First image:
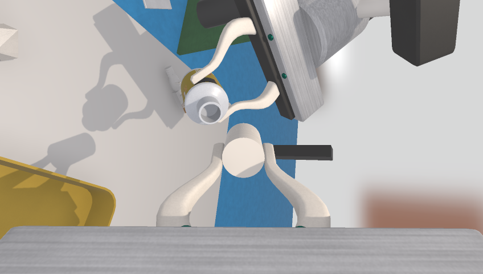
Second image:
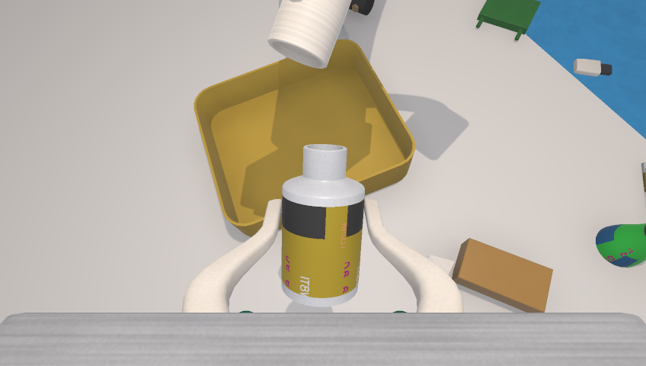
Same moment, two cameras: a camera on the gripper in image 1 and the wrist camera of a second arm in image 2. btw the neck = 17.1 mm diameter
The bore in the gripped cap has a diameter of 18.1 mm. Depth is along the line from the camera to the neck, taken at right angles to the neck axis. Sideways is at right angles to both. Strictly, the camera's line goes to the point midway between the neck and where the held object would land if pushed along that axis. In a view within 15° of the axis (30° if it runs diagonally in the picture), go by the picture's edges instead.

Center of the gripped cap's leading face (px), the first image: (243, 139)
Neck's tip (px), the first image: (210, 113)
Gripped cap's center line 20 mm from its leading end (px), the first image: (243, 150)
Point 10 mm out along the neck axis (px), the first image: (213, 119)
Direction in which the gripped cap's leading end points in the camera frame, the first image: [0.01, -0.28, 0.96]
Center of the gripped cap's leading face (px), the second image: (297, 55)
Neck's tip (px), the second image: (325, 147)
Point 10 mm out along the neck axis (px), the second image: (326, 121)
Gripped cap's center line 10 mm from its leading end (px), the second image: (307, 26)
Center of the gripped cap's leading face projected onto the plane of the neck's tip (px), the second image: (295, 150)
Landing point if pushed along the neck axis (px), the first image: (231, 117)

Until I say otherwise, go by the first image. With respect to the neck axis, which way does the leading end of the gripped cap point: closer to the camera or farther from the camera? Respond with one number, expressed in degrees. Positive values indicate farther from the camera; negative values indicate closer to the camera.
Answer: 19

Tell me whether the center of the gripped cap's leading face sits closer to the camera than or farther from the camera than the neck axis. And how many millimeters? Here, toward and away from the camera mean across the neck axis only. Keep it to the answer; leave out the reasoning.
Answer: 10.1 mm farther

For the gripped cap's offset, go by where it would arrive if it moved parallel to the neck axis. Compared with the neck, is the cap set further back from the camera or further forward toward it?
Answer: Further back

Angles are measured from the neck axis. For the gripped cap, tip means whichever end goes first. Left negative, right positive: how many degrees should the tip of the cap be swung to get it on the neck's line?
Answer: -9°

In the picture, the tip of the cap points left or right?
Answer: right
